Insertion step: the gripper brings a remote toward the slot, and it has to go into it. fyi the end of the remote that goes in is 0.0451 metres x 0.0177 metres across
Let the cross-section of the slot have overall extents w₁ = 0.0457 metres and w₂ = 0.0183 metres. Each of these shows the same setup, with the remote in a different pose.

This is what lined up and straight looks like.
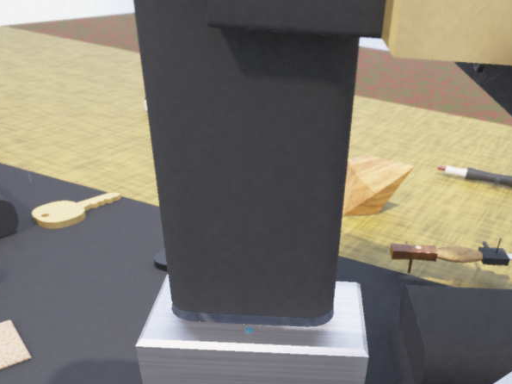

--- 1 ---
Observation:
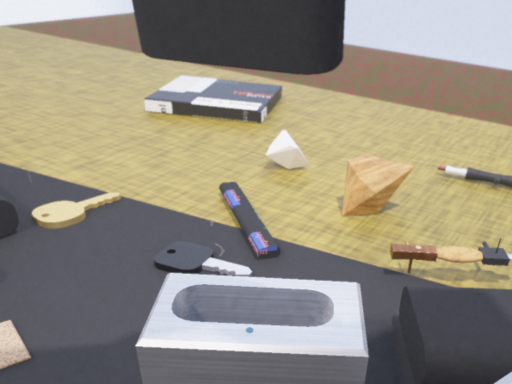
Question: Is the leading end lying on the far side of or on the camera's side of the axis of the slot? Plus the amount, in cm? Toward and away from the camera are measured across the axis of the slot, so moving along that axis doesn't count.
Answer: far side, 0.63 cm
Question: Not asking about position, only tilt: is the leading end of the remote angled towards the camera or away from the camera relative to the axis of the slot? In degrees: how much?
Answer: away, 6°
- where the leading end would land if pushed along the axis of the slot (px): (246, 292)
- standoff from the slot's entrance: 6.37 cm

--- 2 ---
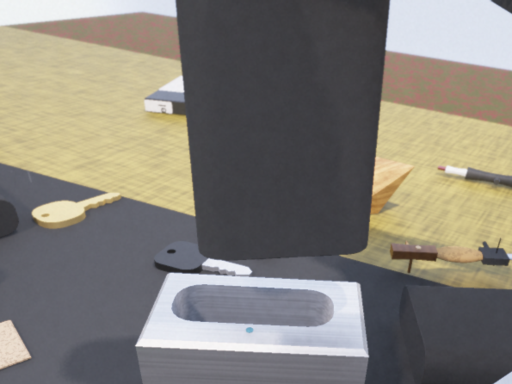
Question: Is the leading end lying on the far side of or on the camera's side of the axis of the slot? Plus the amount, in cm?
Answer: far side, 0.25 cm
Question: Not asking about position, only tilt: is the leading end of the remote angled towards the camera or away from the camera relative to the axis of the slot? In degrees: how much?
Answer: towards, 5°
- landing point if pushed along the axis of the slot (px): (282, 299)
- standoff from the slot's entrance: 1.84 cm

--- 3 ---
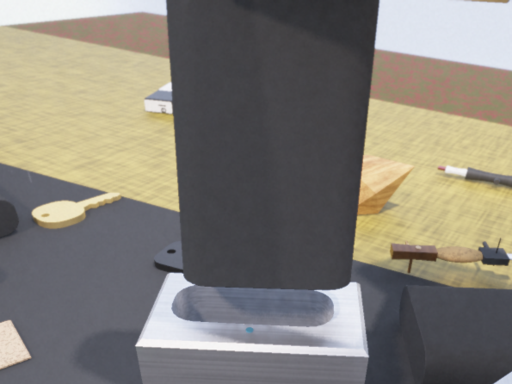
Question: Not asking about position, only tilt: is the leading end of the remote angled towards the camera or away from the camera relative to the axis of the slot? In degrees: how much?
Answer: towards, 7°
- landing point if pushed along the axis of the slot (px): (268, 304)
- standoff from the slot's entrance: 1.01 cm
